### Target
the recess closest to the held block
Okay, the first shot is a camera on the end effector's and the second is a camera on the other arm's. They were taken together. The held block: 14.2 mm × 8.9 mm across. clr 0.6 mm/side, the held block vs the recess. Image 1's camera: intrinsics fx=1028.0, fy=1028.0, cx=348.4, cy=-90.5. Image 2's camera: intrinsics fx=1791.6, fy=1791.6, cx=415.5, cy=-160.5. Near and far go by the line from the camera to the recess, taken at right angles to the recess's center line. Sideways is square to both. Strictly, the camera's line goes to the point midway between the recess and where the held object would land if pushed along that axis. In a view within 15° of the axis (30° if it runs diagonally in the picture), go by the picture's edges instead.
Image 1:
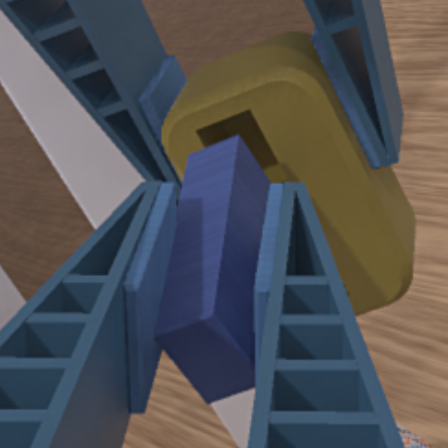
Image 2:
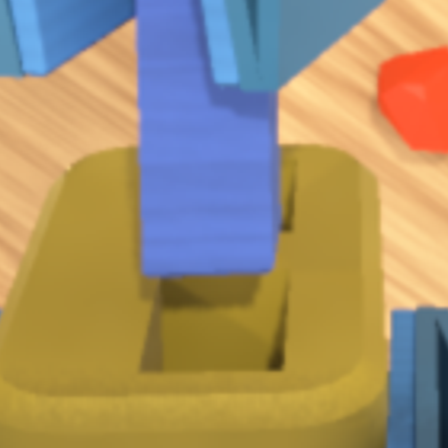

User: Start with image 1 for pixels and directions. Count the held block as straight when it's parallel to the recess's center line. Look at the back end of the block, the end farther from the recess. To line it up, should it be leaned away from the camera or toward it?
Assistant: Toward it
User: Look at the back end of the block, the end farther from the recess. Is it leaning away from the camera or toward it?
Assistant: Away
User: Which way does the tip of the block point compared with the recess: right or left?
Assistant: Left
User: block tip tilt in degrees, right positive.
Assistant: -9.1
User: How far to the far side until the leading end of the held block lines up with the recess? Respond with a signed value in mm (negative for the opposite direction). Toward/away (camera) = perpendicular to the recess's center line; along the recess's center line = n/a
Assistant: 0.2
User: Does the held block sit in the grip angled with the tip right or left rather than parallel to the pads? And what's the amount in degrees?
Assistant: Left, 0.3°
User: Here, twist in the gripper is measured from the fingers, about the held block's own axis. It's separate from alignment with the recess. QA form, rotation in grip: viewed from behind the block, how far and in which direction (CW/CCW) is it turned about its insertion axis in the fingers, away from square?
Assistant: 26.5° CCW
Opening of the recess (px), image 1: (243, 159)
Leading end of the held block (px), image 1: (236, 175)
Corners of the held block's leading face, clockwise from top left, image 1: (188, 153), (239, 133), (282, 197), (233, 216)
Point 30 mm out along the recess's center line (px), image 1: (199, 272)
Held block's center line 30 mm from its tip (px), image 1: (214, 330)
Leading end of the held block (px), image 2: (216, 250)
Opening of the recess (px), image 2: (218, 318)
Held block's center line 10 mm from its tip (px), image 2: (212, 113)
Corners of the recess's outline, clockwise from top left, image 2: (160, 271), (290, 269), (283, 370), (137, 373)
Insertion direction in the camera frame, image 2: [0.00, 0.97, 0.22]
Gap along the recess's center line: 5.5 mm
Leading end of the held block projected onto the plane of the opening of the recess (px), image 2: (218, 320)
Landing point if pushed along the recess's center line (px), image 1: (243, 157)
